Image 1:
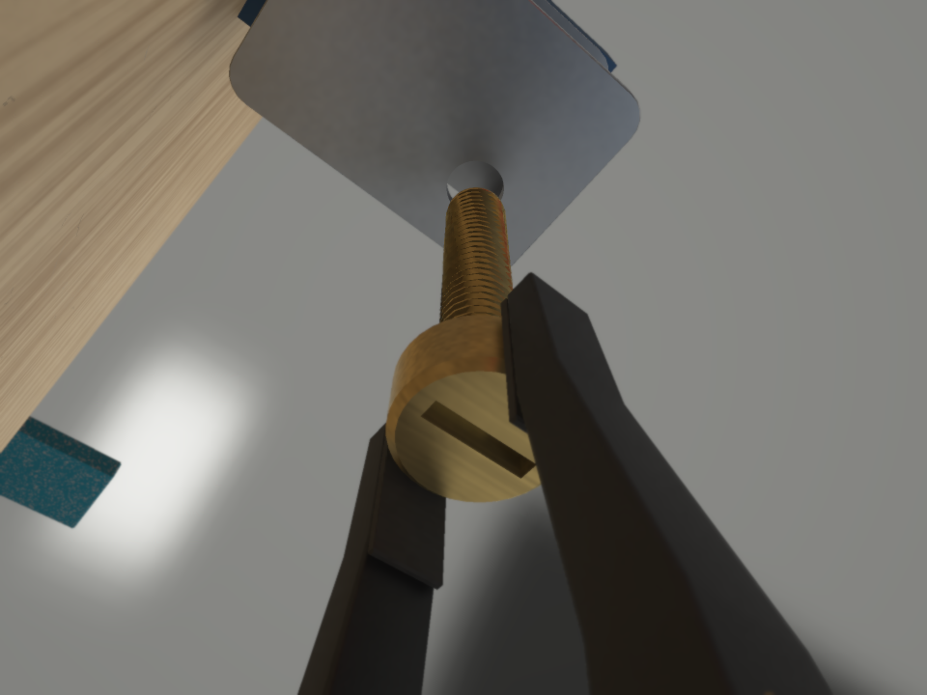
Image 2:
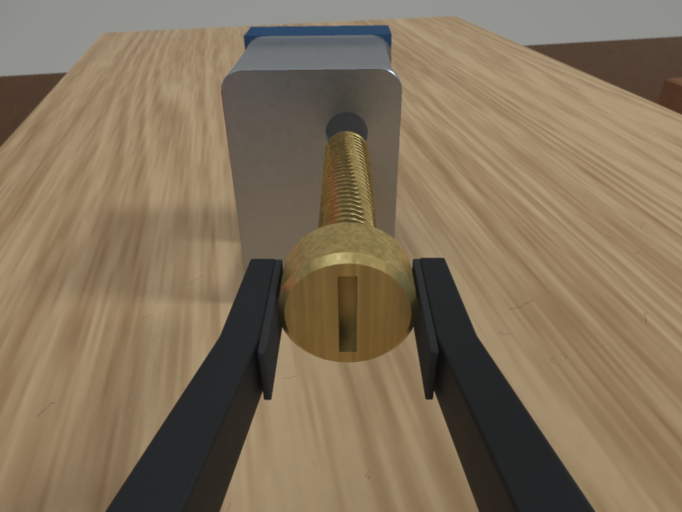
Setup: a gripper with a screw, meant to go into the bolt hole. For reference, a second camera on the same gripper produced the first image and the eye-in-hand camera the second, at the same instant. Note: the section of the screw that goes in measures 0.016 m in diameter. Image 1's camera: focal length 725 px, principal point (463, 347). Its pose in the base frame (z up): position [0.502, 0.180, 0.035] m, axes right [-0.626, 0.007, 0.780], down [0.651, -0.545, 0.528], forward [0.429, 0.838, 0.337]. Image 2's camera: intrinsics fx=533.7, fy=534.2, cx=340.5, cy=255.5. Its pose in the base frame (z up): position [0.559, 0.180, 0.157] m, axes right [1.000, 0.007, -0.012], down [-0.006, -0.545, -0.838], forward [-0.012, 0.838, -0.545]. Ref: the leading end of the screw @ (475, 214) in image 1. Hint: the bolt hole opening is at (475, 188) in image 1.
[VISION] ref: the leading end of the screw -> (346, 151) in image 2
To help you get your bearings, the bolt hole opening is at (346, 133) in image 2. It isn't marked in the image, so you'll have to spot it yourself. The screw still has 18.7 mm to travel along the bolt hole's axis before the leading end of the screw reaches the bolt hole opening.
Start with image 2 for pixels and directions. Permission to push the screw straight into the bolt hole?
Yes. It's lined up and straight, so push it straight in.
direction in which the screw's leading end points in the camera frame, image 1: [0.01, -0.54, 0.84]
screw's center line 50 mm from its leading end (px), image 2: (347, 219)
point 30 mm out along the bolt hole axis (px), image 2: (346, 164)
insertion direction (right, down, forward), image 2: [0.01, -0.54, 0.84]
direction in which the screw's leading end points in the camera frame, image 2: [0.01, -0.54, 0.84]
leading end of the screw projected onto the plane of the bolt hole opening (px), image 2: (346, 133)
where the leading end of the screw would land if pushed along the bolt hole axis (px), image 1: (475, 188)
